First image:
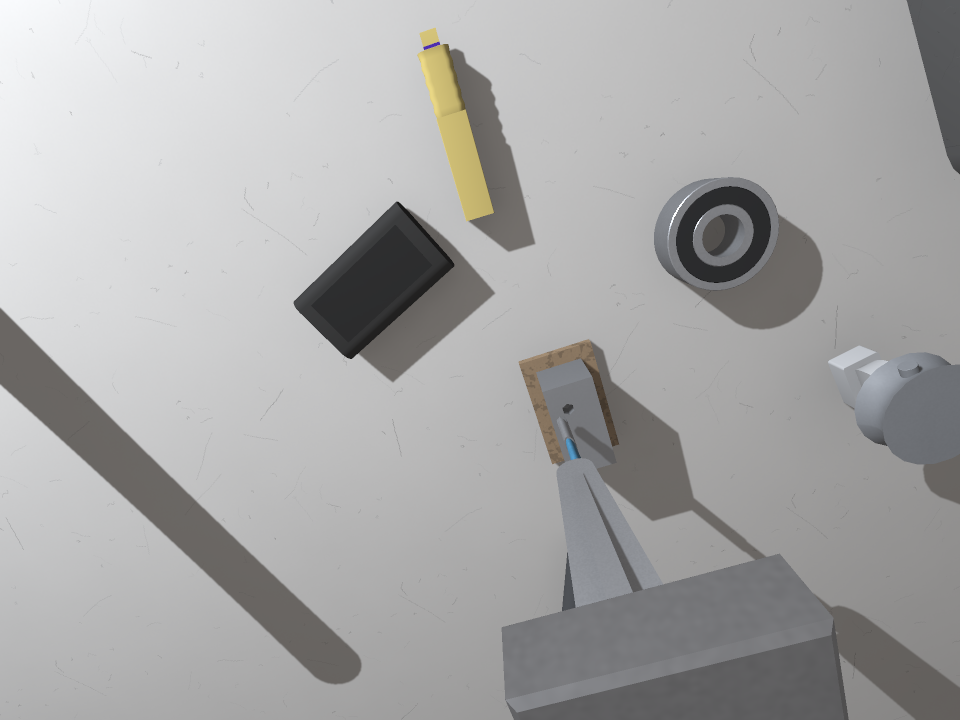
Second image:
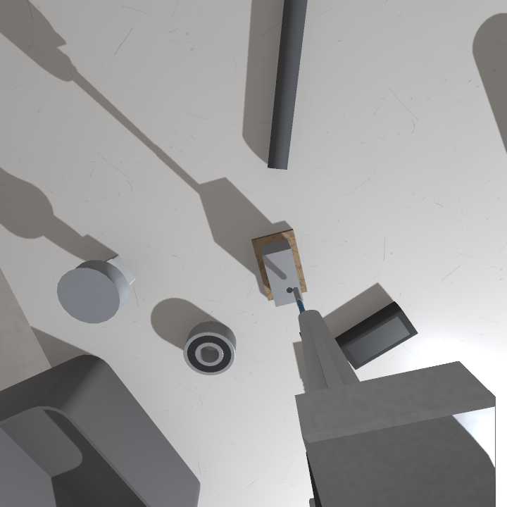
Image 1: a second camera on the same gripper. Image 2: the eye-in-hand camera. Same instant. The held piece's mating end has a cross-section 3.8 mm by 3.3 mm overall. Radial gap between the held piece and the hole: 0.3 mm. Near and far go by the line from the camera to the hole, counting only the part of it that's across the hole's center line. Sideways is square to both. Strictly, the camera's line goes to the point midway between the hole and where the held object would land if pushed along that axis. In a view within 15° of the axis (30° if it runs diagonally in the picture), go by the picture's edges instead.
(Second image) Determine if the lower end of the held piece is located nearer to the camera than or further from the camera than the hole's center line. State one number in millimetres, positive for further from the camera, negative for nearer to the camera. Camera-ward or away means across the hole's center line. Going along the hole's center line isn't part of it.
-1.4

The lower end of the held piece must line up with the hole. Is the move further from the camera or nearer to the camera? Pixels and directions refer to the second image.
Further

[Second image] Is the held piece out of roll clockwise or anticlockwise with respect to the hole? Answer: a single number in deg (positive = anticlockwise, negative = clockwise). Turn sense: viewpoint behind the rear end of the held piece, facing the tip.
7

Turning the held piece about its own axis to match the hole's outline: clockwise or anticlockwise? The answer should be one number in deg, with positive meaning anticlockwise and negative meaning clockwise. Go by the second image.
-7

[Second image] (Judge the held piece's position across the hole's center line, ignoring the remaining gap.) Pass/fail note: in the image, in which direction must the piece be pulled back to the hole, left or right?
Left

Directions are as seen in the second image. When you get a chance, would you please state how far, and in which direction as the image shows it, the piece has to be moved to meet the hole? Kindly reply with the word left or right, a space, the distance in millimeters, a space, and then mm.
left 3.5 mm
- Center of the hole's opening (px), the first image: (568, 409)
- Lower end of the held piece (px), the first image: (561, 420)
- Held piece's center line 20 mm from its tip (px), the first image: (571, 448)
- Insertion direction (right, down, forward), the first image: [0.00, -0.31, 0.95]
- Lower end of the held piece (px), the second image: (295, 289)
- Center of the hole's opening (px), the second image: (289, 290)
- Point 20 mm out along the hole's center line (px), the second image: (294, 305)
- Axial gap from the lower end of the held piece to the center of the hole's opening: 4.0 mm
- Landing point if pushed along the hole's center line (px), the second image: (294, 286)
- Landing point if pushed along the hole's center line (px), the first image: (560, 415)
